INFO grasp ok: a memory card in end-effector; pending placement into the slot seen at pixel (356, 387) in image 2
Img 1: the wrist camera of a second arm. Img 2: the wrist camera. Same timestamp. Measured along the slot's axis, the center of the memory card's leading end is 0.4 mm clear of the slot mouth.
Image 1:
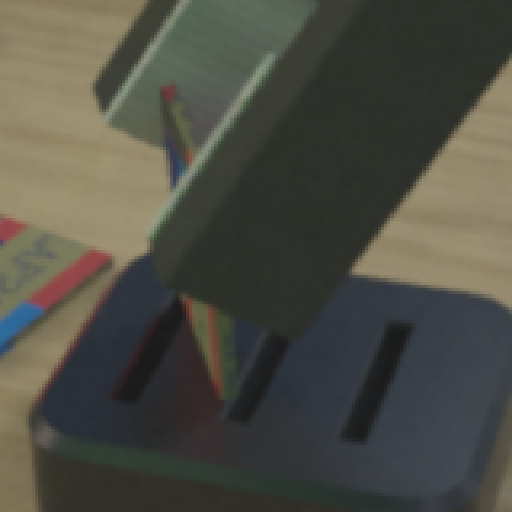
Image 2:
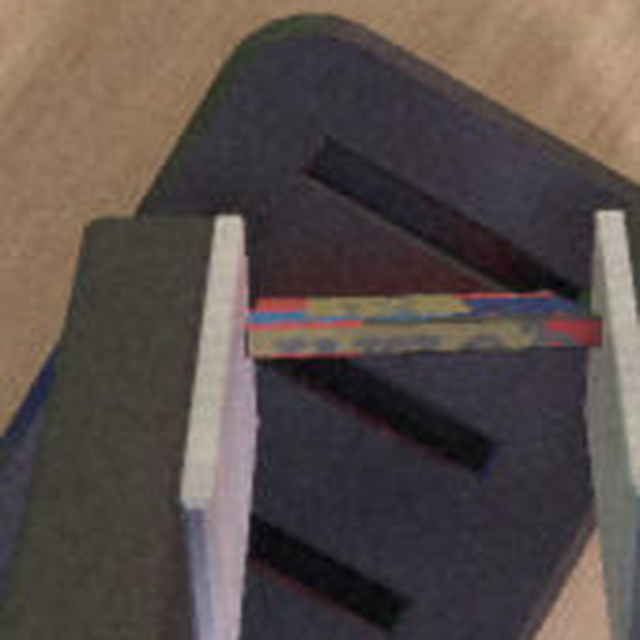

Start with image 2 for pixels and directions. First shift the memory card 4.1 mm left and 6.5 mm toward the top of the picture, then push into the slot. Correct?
Not yet. That move goes the wrong way. Swing the memory card's rear end 2° toward the bottom of the picture, pivoting on its leading end. Twist it 31° clockwise, as seen from its rear end. Move the memory card 4.1 mm left and 6.5 mm toward the bottom of the picture. Then slide it straight in.
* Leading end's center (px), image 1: (208, 346)
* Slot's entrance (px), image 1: (265, 360)
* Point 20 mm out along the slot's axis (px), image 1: (262, 229)
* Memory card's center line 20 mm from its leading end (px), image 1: (196, 215)
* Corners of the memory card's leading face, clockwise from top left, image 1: (181, 298), (196, 295), (238, 398), (221, 401)
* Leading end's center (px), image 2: (406, 308)
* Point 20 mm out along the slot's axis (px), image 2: (354, 426)
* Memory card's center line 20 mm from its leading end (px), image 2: (418, 325)
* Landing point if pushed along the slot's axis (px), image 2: (406, 308)
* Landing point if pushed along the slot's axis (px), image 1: (209, 349)
